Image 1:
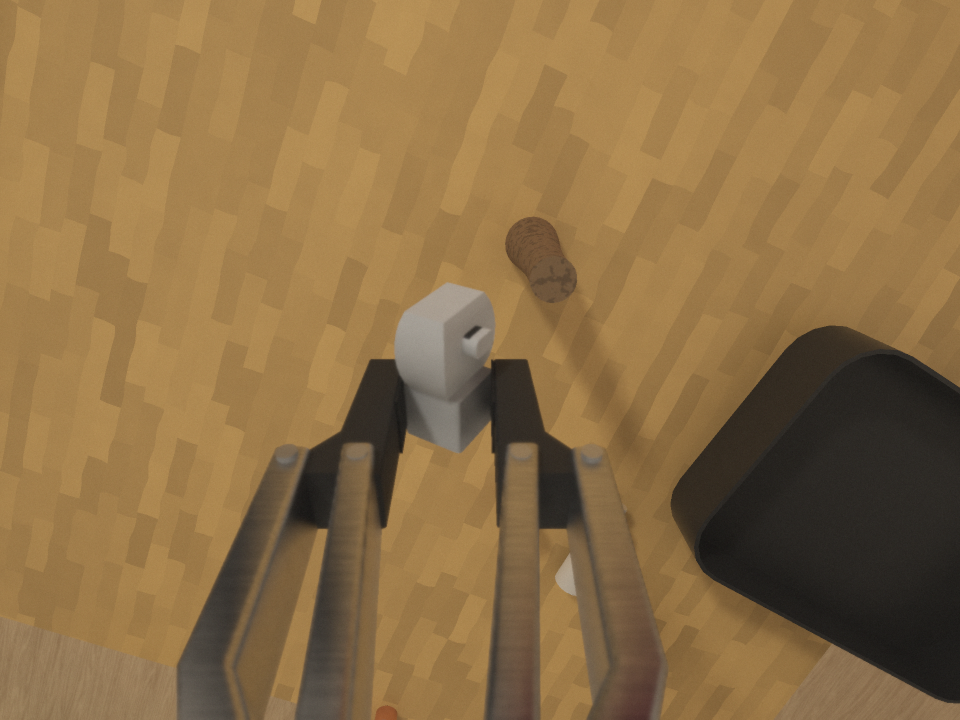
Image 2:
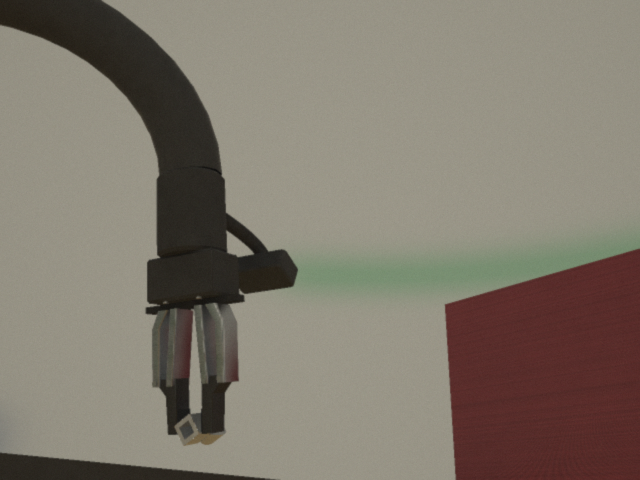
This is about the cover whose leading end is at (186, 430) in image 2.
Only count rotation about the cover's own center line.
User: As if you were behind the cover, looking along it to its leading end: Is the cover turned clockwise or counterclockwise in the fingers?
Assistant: clockwise

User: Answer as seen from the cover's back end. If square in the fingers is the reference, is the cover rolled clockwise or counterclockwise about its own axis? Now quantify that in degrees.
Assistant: clockwise, 30.4°

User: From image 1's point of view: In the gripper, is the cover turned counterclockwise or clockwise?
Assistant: clockwise
